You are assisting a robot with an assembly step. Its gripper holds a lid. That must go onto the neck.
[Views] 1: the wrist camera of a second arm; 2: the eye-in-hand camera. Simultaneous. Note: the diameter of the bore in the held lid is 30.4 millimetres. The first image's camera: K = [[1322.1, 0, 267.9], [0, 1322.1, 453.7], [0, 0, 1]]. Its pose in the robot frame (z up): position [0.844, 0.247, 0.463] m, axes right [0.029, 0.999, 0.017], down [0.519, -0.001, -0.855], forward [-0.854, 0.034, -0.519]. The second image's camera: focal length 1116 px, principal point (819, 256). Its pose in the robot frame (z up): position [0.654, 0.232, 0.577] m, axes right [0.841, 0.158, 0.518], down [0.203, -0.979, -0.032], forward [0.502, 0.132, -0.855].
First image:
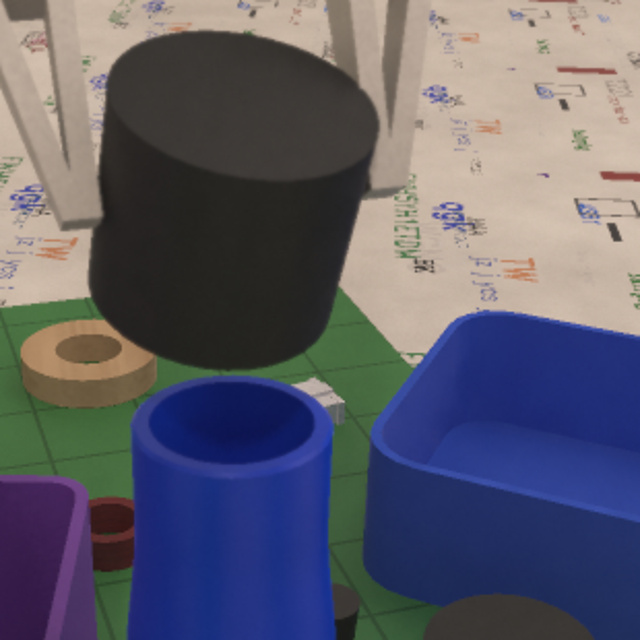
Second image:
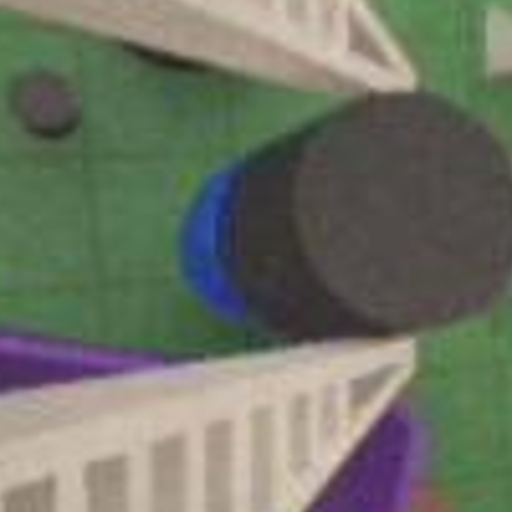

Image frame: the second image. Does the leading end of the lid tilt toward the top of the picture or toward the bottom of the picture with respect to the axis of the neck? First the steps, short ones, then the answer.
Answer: Leading end at (328, 238)
20 mm back along its center line: (387, 218)
If it were straight, that would be at (349, 231)
The difference has a component of 14.4 px toward the top of the picture
At about 7.0 px/mm, that's 14.4 / 7.0 = 2.1 mm
Its rear end leans asin(2.1 / 20) = 6° that way, so its leading end points toward the bottom of the picture
So: Down

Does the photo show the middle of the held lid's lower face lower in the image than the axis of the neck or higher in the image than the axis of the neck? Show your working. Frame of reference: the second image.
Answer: Leading end at (328, 238), neck at (305, 224)
Gap along the axis ≈ 21.6 mm
Pushed straight on, it lands at (311, 243)
Its miss has a component of 18.8 px toward the bottom of the picture
Scale that way ≈ 5.78 px/mm
Offset = 18.8 / 5.78 = 3.3 mm
So: Lower

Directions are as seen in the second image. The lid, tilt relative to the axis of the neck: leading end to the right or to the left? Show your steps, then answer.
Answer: Leading end at (328, 238)
20 mm back along its center line: (387, 218)
If it were straight, that would be at (349, 231)
The difference has a component of 39.3 px to the right
At about 7.47 px/mm, that's 39.3 / 7.47 = 5.3 mm
Its rear end leans asin(5.3 / 20) = 15° that way, so its leading end points to the left
So: Left
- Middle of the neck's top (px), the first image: (232, 420)
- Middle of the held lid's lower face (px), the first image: (210, 289)
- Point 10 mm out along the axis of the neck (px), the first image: (232, 360)
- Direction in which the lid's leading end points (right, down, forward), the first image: [-0.17, 0.70, 0.70]
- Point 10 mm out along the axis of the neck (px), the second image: (312, 221)
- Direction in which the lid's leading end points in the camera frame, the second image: [-0.72, 0.13, 0.68]
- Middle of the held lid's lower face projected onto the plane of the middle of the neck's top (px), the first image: (211, 426)
